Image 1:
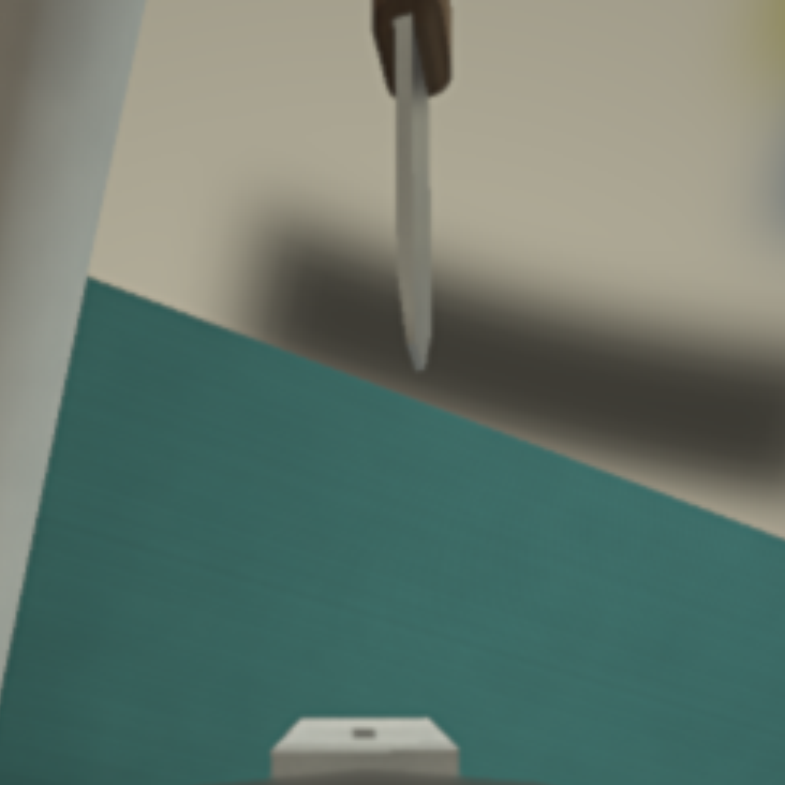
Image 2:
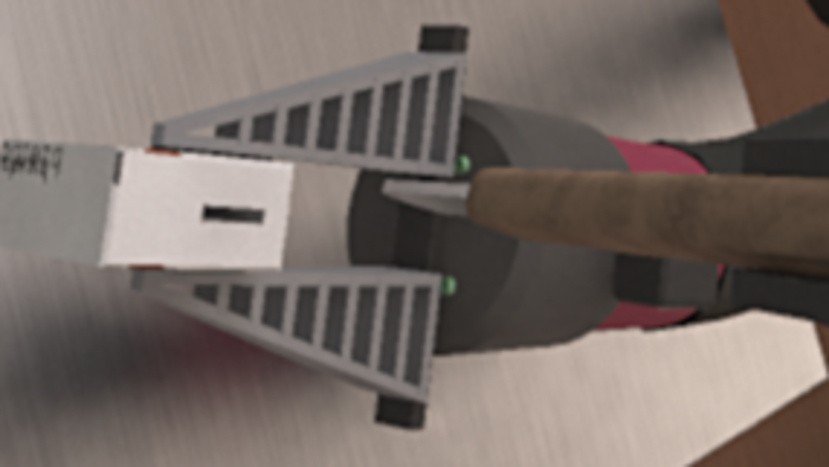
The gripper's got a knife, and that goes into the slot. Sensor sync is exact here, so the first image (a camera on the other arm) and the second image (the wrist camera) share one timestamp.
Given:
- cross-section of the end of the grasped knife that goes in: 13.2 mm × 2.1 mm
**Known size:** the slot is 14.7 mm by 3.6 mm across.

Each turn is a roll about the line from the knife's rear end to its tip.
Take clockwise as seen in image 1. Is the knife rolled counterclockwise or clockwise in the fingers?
counterclockwise
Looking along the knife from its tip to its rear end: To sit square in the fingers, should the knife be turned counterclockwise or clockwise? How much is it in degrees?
clockwise, 15°
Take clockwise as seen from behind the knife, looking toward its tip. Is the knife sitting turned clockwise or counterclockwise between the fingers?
clockwise
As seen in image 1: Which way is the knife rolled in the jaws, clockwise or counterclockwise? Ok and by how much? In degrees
counterclockwise, 15°
